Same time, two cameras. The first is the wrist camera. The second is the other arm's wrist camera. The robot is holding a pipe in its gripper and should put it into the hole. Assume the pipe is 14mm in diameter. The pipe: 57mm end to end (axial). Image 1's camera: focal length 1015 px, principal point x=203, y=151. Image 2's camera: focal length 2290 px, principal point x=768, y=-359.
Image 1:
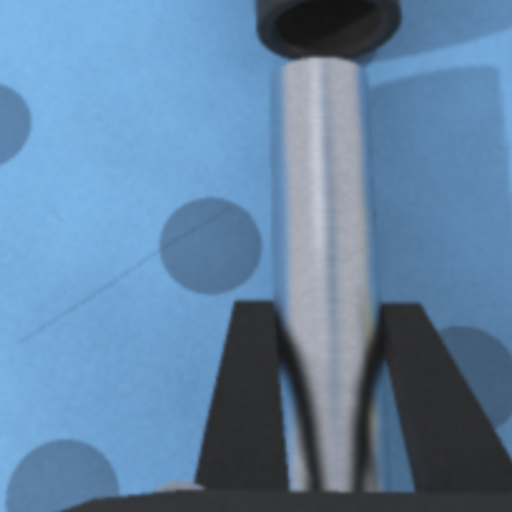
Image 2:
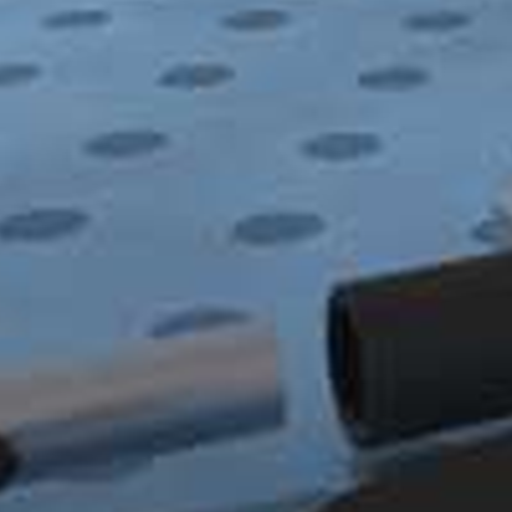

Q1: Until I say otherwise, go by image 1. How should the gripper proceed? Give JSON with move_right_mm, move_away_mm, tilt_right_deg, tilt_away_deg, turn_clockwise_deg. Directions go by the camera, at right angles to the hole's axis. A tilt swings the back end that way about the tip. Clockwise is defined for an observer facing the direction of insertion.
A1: {"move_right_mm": 2.3, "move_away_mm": 0.4, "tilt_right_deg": 3, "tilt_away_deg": 0, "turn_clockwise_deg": 0}
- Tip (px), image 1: x=318, y=81
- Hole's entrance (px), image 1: x=329, y=28
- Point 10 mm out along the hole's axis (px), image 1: x=335, y=88
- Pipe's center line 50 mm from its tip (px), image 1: x=331, y=441
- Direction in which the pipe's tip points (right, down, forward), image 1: [0.01, -0.91, 0.41]
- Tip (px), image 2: x=274, y=373
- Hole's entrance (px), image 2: x=346, y=367
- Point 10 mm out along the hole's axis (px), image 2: x=270, y=383
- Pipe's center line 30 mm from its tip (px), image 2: x=31, y=423
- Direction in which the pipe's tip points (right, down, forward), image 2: [0.91, -0.07, 0.40]
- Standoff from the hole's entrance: 8.8 mm
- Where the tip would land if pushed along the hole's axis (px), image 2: x=341, y=359
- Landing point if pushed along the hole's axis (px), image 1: x=313, y=28
